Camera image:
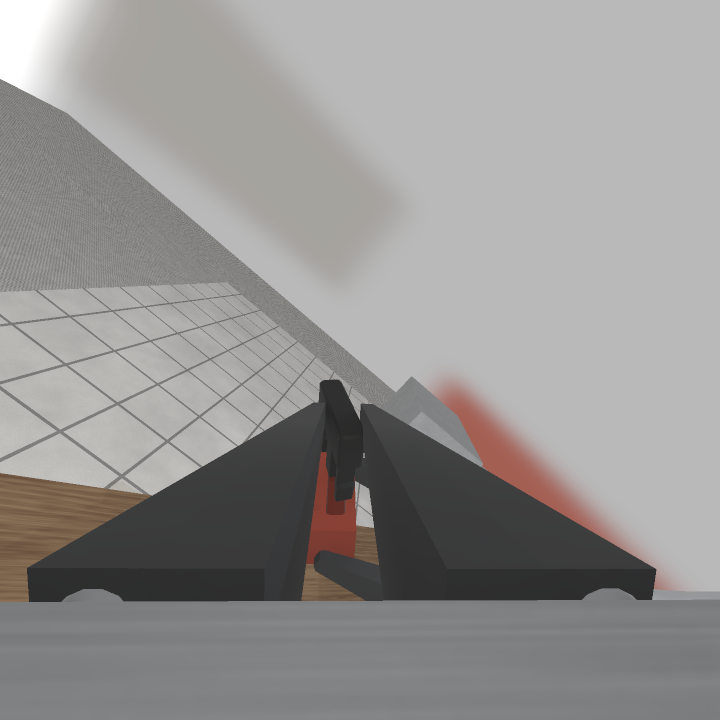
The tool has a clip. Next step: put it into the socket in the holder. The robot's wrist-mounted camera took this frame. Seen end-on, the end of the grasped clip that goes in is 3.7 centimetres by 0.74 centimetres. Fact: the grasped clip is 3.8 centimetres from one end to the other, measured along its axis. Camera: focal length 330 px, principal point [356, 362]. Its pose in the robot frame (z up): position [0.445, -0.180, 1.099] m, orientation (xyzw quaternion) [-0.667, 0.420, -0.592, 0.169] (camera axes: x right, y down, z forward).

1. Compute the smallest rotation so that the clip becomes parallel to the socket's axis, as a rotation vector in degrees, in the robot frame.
[-2, 0, -1]

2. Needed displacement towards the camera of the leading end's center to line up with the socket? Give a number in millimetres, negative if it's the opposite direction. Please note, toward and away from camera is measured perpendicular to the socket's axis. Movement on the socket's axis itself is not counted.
-4.4

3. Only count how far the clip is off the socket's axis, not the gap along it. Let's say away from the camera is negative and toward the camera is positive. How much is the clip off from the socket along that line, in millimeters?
+4.4 mm

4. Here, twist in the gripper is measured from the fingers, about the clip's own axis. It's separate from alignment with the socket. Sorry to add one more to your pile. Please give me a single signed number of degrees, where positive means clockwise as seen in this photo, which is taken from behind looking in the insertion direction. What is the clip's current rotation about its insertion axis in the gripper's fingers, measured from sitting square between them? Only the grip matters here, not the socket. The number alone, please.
-15

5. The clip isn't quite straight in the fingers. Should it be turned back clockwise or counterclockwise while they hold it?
It should be turned back clockwise, 15 degrees.

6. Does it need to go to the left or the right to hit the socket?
right

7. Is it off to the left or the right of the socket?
left

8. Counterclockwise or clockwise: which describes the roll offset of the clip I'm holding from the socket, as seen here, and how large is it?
Counterclockwise, 15°.

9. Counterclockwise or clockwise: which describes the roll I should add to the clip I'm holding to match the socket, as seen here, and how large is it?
Clockwise, 15°.

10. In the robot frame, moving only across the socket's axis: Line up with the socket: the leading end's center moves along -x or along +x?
+x

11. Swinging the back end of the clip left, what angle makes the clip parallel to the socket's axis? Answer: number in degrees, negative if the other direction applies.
2

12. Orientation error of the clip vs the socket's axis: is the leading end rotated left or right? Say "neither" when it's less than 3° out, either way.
neither
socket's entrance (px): [336, 480]
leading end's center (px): [335, 470]
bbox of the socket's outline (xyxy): [325, 453, 345, 514]
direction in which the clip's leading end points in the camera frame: [-0.09, 0.88, 0.46]
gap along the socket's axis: 11.2 mm
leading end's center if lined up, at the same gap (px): [337, 463]
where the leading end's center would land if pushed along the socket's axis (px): [334, 488]
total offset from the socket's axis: 4.5 mm
